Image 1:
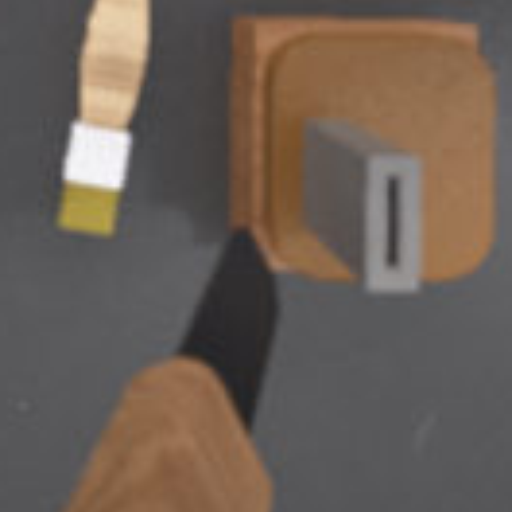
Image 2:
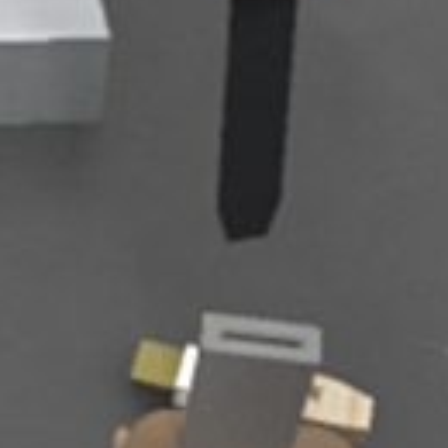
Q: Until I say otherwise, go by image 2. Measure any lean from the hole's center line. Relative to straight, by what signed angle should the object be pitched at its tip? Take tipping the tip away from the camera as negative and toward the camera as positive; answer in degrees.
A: -20°
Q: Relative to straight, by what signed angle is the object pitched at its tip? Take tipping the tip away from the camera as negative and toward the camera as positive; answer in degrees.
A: +20°
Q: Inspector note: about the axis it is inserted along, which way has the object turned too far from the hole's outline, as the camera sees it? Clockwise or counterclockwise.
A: counterclockwise
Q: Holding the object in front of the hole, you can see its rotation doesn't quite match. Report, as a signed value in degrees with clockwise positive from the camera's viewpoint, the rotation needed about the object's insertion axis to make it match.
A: +29 degrees
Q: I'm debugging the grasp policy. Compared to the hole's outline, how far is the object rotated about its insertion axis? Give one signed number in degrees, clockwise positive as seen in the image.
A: -29°
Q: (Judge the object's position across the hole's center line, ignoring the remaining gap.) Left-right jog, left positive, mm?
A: -7.7 mm
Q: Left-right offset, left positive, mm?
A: 7.7 mm
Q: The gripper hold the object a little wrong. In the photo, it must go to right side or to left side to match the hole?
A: Right side
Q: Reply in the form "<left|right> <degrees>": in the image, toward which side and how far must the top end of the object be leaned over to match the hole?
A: right 8
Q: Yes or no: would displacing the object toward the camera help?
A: Yes
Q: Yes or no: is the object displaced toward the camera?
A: No
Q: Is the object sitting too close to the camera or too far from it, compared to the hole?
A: Too far
